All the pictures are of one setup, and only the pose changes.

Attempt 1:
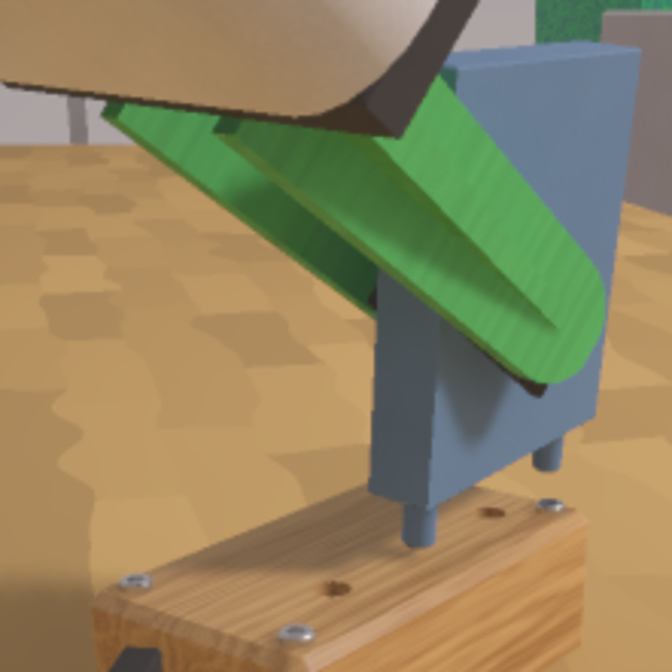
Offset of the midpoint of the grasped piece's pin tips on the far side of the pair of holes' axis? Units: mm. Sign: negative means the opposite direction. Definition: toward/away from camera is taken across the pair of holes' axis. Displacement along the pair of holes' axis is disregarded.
+15
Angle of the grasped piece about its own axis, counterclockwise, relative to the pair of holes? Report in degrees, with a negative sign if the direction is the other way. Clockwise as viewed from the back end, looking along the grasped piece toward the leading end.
+3.0
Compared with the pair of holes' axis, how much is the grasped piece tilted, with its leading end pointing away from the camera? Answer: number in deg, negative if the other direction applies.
+4.1
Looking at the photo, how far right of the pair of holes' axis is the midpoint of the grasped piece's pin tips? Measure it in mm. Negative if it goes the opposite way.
+11
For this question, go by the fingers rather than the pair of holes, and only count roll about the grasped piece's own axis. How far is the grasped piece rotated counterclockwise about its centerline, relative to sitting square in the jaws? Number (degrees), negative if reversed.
+17.9
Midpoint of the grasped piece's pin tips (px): (486, 503)
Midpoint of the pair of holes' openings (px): (416, 548)
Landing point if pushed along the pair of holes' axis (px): (486, 517)

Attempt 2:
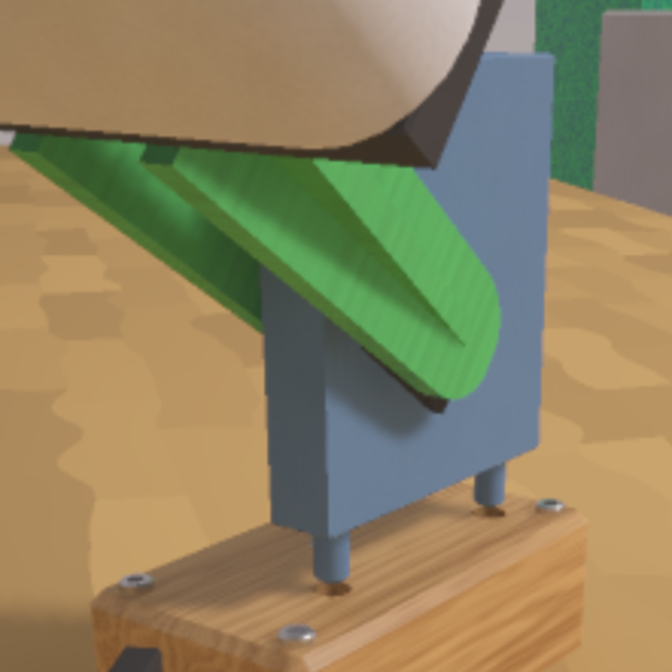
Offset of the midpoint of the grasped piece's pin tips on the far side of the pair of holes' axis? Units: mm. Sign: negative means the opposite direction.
0
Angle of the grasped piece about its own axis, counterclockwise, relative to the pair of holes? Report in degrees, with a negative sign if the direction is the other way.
0.0
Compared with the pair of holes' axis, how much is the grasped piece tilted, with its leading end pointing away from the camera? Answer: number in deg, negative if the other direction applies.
0.0
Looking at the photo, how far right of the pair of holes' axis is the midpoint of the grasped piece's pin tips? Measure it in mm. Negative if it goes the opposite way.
0
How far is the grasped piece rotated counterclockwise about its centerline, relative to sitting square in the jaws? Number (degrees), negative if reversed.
0.0
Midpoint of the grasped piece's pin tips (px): (416, 538)
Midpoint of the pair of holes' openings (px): (416, 548)
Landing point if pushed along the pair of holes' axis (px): (416, 548)
